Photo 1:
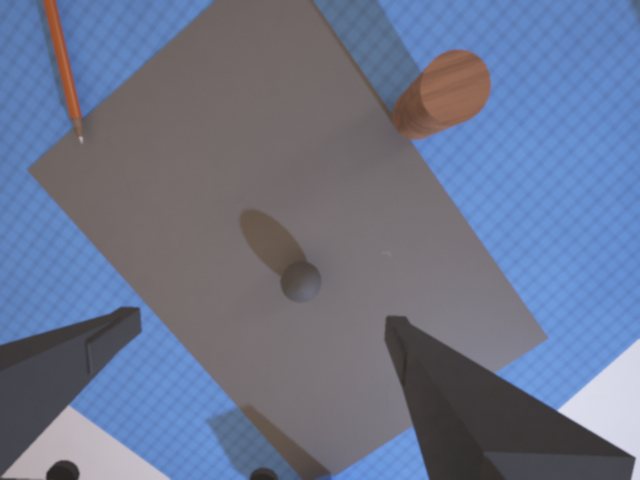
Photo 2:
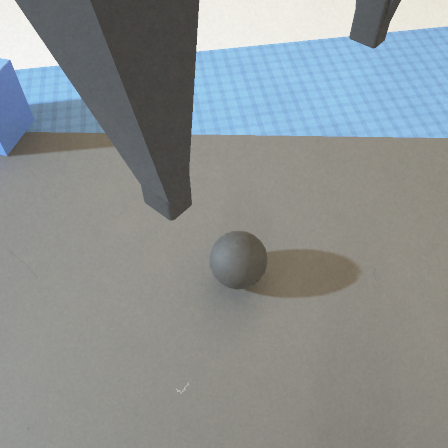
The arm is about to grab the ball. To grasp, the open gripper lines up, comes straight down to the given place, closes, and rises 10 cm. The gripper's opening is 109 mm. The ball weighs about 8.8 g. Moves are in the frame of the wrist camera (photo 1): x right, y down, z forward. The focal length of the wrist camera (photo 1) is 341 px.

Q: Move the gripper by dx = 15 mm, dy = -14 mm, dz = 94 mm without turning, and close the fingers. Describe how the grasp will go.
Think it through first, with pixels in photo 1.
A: Open fingertips: (230, 269) and (380, 274)
Their height above the table: 16 mm
Way in: clear.
The fingers overlap it by 13 mm from their tips.
Width at the pads: 29 mm
Once gripped, the pads press on it about 15° from head-on.
Weight: about 8.8 g
Center of mass: (301, 281), 8 mm horizontally from the middle of where it's gripped
The pads can hold that.
Answer: It's held firmly, and lifts cleanly.

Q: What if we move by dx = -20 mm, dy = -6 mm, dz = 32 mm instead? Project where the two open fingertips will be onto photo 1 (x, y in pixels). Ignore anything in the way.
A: (135, 294) and (335, 301)

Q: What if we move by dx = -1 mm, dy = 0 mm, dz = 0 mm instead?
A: (140, 320) and (383, 328)

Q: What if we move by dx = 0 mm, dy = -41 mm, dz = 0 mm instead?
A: (141, 228) and (384, 236)

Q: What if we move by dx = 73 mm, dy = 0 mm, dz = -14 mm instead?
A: (301, 328) and (570, 337)
